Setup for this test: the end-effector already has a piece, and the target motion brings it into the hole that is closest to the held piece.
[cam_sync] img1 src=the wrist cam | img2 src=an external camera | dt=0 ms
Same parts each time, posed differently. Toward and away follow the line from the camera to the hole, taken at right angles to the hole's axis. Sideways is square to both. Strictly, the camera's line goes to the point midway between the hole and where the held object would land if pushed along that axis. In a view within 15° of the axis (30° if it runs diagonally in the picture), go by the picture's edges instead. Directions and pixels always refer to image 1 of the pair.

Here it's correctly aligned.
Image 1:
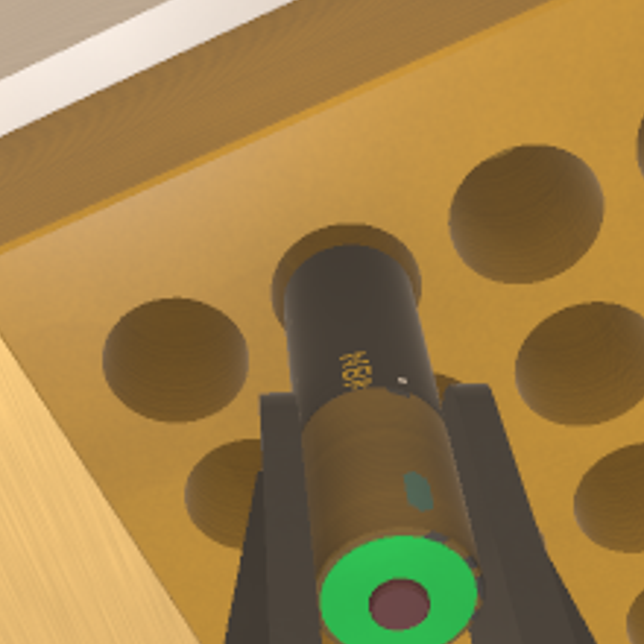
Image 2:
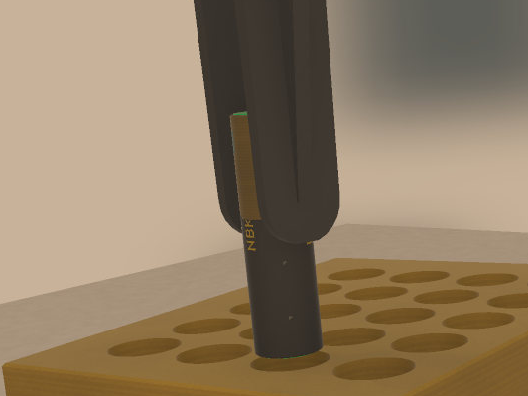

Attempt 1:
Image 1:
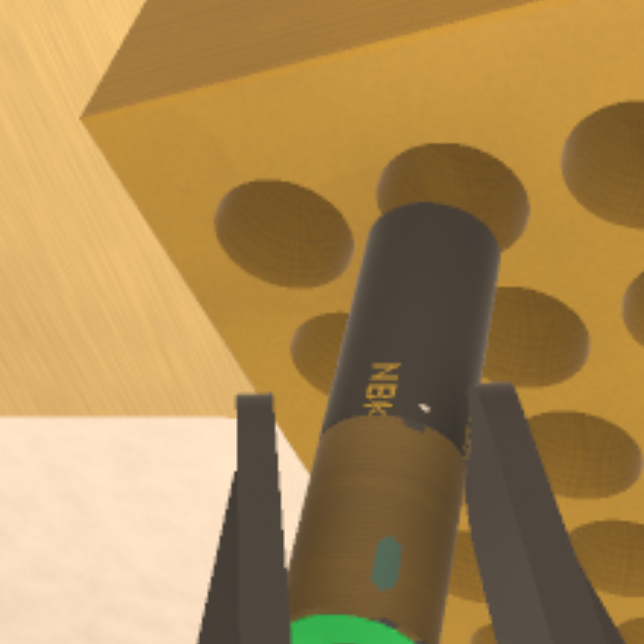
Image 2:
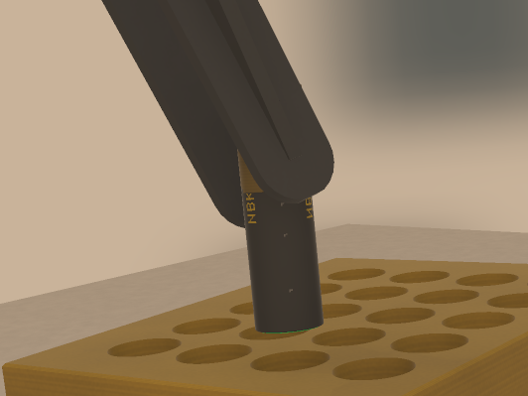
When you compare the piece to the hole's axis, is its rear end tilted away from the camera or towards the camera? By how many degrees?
Away, 1 degree

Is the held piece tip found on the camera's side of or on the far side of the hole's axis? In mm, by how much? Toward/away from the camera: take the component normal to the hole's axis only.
0 mm

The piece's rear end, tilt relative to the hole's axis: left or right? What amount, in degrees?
Right, 4 degrees

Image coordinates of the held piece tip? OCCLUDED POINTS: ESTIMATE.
(433, 249)

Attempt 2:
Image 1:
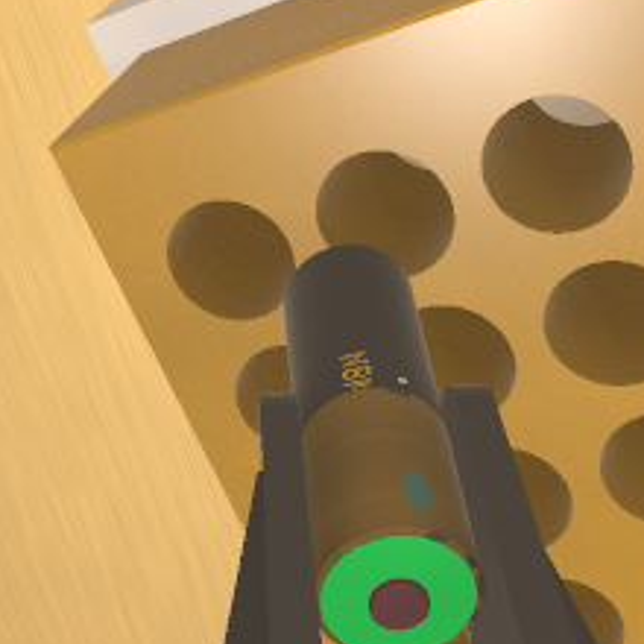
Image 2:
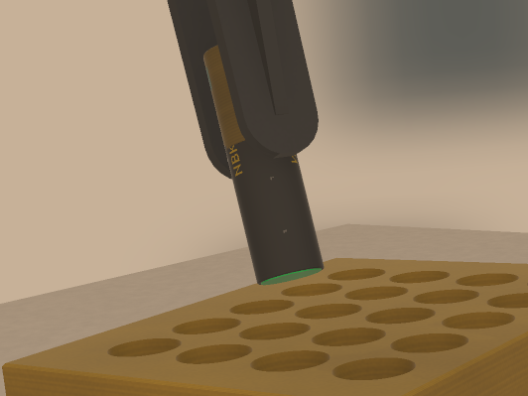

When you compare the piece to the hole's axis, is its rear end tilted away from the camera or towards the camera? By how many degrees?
Towards, 7 degrees

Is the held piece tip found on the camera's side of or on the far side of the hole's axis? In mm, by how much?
Far side, 2 mm

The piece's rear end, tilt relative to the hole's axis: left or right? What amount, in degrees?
Right, 17 degrees

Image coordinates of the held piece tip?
(347, 300)
